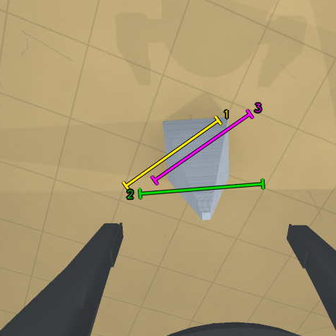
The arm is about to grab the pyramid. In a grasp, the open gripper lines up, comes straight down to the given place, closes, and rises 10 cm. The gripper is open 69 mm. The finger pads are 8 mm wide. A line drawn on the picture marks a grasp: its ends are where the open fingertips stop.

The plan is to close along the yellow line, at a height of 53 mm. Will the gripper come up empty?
Yes
